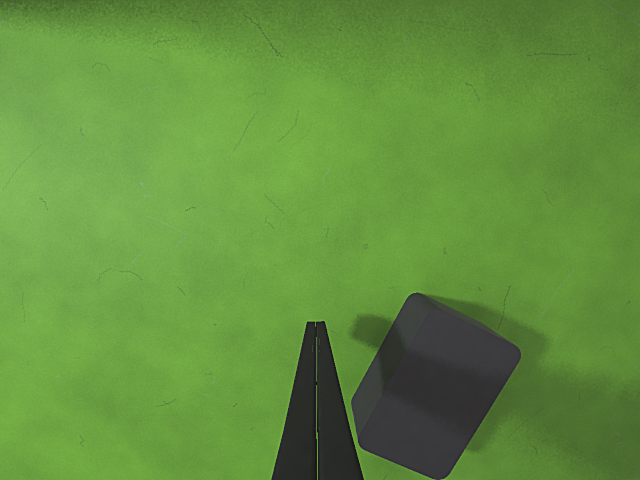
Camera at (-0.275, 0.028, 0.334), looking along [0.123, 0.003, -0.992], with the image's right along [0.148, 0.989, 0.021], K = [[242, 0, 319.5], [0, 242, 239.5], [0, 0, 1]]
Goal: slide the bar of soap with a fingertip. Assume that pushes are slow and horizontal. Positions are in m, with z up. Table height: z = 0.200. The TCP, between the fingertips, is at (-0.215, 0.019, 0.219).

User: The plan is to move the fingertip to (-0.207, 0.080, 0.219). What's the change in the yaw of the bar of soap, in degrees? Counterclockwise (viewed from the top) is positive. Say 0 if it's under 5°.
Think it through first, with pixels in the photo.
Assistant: The push goes from (315, 331) to (435, 327).
In the photo, it goes mostly right.
The center of mass is at (427, 381). Projected to the push's height, it's at (432, 390).
The push's line passes above the center of mass.
Pushing right, above the center of mass, turns it clockwise.
Answer: -22
